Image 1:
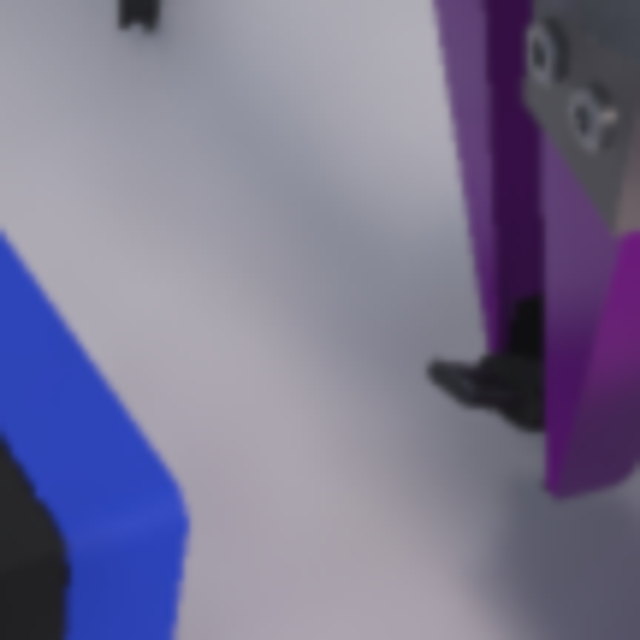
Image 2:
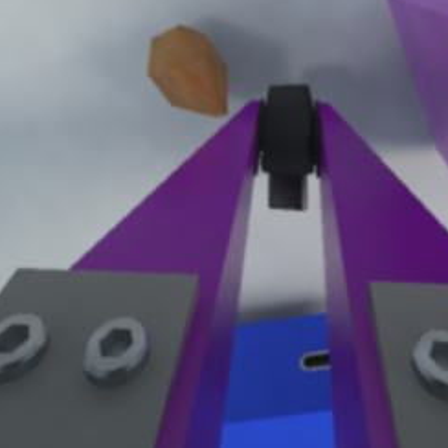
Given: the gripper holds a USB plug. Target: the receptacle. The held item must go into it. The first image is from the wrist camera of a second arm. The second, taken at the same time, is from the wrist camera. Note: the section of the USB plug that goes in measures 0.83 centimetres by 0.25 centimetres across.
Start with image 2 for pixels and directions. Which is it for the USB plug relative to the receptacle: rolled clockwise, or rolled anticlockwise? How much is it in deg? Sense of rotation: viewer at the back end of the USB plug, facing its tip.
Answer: 16° clockwise
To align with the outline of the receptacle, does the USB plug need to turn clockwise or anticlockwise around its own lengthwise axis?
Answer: anticlockwise
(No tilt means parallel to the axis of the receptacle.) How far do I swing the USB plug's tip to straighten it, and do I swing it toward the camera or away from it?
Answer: 20°, away from the camera
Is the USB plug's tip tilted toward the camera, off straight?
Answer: Yes.
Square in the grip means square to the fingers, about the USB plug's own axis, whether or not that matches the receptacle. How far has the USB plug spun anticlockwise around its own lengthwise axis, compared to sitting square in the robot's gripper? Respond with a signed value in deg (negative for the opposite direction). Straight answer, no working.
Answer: -20
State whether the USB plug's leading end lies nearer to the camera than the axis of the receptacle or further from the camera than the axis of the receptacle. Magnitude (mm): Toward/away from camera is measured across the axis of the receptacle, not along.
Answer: 1.0 mm nearer
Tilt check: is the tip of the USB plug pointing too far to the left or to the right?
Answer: left
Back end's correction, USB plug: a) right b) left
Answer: b
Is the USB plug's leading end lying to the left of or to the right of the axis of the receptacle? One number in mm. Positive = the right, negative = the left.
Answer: -0.9
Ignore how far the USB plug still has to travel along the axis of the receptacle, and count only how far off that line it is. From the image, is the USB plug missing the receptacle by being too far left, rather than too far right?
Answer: Yes
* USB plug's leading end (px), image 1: x=449, y=382
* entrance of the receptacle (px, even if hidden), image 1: x=129, y=507
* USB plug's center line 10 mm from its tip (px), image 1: x=523, y=393
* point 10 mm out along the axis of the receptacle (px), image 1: x=221, y=475
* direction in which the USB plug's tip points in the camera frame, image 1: [-0.88, -0.09, -0.47]
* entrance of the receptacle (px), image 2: x=322, y=360
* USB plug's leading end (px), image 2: x=287, y=209
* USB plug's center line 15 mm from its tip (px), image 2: x=288, y=133
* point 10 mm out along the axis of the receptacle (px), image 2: x=314, y=320
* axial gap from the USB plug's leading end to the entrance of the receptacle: 37.1 mm
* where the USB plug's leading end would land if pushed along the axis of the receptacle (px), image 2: x=319, y=364
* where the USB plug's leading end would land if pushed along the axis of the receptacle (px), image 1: x=126, y=494
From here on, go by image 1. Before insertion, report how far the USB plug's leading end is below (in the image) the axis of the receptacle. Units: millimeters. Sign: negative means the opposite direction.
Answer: -1.3
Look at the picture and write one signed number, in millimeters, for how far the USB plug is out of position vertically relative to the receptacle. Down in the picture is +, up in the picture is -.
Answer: -1.3 mm
